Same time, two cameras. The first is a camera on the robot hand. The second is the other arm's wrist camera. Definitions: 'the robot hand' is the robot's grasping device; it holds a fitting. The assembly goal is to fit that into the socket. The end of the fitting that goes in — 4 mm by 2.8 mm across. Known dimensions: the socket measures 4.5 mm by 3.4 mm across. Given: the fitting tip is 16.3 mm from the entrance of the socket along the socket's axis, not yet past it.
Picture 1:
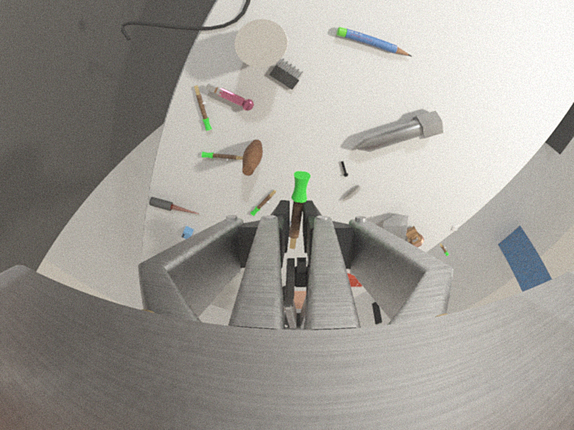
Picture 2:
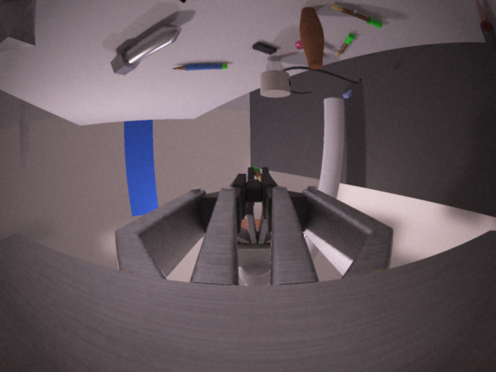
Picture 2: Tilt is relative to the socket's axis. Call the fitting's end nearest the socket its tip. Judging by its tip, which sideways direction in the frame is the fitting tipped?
Right
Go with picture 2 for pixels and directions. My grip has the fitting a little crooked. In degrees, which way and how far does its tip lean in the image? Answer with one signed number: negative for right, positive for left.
-5°
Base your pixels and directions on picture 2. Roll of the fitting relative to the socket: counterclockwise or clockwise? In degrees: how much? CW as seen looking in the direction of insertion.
Unclear from this view: somewhere between 21° clockwise and 24° counterclockwise. A closer look or another angle would help.
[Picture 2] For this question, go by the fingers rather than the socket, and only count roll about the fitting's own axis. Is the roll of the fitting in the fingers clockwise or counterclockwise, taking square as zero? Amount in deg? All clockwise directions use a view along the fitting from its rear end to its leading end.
Hard to tell from this view: probably between 6° clockwise and 39° counterclockwise. A closer look or another angle would help.
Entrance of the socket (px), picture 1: [301, 260]
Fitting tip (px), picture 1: [292, 247]
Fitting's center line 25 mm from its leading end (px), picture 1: [295, 222]
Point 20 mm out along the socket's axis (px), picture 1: [302, 243]
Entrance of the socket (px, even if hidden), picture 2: [253, 183]
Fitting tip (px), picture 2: [262, 179]
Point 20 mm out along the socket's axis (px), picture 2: [253, 178]
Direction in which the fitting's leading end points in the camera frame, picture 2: [0.07, 0.20, -0.98]
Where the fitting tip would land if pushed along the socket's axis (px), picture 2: [263, 183]
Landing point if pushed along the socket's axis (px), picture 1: [292, 260]
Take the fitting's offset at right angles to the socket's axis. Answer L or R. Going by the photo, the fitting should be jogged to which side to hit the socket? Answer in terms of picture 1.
R
